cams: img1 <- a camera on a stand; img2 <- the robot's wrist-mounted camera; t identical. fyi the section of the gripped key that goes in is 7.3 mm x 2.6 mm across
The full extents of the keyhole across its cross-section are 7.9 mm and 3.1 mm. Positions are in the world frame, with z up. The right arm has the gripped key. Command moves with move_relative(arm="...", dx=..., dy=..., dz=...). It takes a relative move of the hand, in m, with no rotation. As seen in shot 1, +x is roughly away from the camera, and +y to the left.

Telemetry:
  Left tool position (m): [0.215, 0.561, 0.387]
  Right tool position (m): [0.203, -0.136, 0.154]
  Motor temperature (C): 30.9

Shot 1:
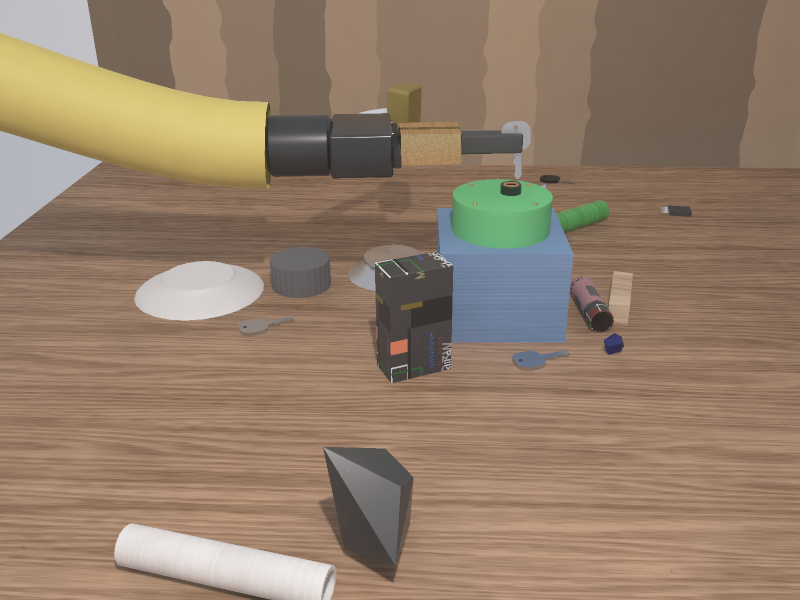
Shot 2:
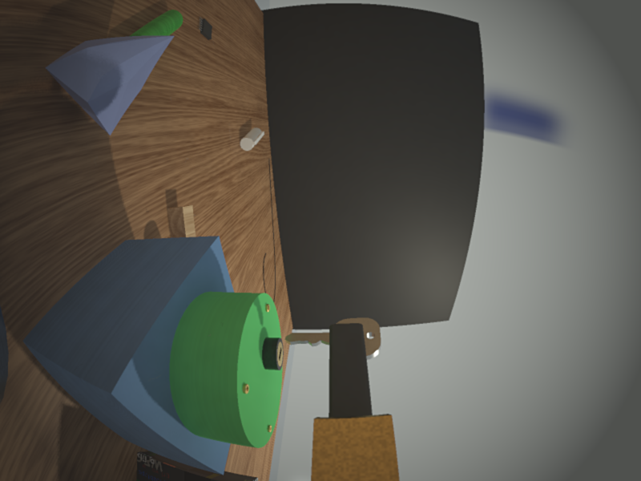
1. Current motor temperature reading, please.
30.9 C
